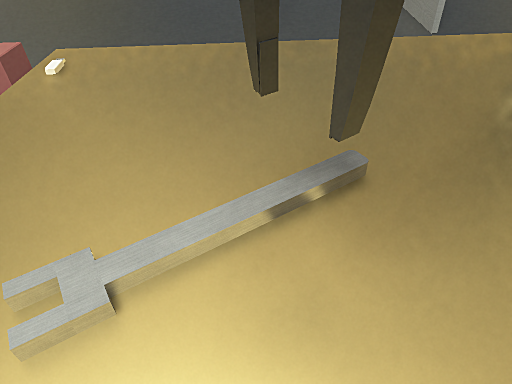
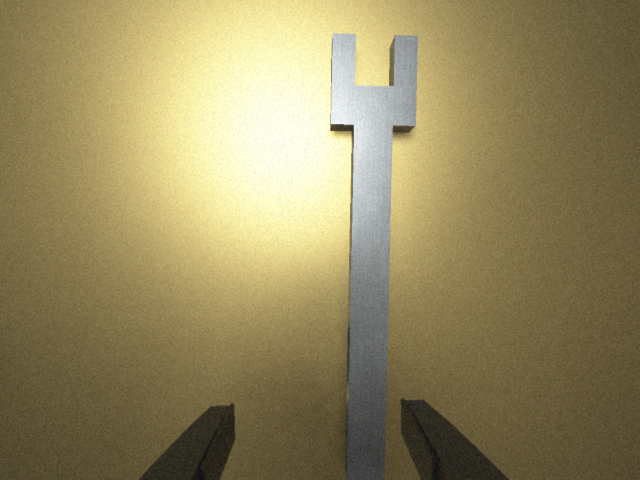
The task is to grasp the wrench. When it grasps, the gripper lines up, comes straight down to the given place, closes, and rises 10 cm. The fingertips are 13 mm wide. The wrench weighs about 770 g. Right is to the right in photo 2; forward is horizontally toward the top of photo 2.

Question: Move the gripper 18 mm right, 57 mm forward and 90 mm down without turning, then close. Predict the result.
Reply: It's held firmly, and lifts cleanly.

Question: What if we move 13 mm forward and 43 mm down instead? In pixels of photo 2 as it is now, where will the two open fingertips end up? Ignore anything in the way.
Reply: (255, 343) and (378, 339)

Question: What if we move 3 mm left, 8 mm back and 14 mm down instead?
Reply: (236, 421) and (384, 416)
